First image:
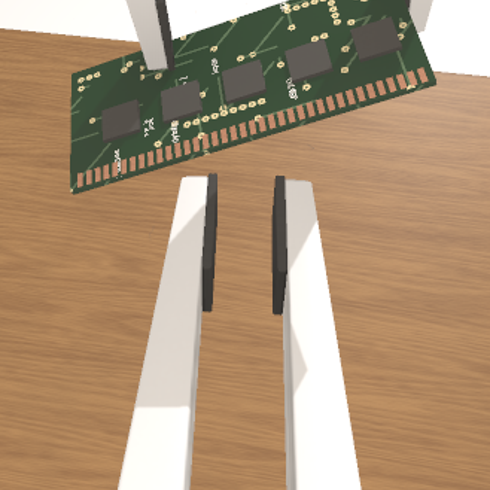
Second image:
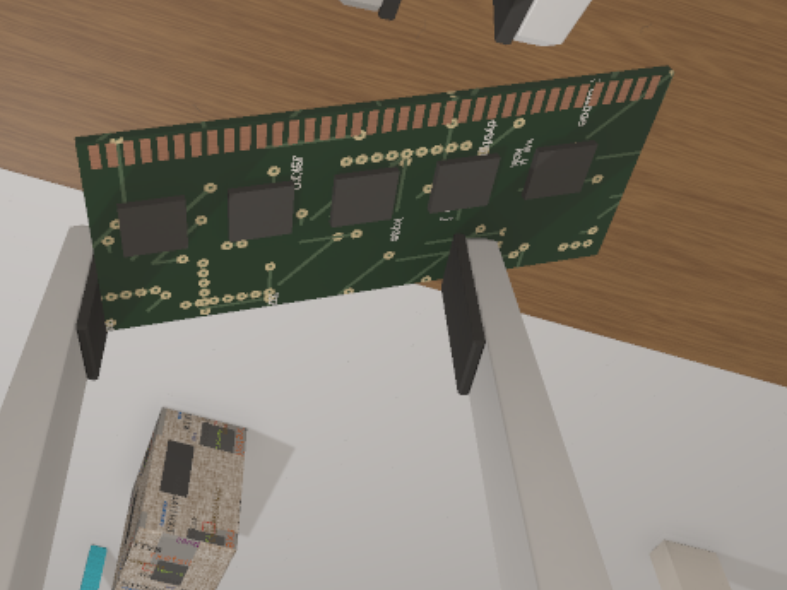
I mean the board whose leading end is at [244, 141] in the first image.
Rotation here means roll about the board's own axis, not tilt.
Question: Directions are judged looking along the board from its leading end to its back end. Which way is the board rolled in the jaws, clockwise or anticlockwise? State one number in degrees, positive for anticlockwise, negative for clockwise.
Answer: 14

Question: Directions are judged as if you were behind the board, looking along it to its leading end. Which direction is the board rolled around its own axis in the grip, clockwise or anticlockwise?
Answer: Clockwise

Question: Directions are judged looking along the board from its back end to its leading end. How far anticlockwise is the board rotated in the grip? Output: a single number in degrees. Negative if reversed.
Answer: -14
